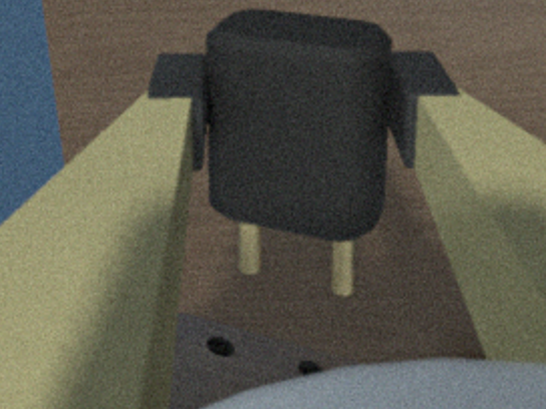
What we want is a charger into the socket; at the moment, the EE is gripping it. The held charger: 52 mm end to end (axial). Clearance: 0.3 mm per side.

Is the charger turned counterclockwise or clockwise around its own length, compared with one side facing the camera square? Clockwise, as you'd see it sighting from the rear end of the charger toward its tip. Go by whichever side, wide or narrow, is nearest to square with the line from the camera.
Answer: clockwise
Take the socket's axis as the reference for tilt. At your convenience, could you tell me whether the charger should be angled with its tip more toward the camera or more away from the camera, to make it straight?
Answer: Toward
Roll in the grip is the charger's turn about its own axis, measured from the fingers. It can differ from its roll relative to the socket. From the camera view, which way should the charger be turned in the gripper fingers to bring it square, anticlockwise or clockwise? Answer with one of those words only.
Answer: anticlockwise
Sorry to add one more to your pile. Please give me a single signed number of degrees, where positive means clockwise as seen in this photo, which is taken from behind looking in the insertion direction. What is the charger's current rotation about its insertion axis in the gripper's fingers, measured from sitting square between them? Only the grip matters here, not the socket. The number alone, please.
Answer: 22
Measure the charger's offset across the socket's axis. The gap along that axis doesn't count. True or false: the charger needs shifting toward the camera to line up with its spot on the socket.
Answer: True
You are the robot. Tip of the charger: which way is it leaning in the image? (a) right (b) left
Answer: a
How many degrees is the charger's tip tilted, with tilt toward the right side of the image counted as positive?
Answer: 18°
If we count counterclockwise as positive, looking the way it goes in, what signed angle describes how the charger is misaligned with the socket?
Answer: -22°
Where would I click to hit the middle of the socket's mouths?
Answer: (266, 358)
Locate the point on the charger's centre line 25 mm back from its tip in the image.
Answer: (296, 163)
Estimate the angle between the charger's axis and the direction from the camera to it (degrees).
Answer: 55°
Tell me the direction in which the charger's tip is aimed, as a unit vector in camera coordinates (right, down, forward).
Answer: [0.00, 0.96, 0.27]
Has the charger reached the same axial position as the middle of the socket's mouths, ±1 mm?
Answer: no
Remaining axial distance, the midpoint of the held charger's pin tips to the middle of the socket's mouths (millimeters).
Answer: 17 mm
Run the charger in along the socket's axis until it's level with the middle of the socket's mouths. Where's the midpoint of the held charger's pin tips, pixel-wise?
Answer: (267, 350)
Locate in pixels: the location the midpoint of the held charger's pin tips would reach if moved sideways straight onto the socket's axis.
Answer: (295, 287)
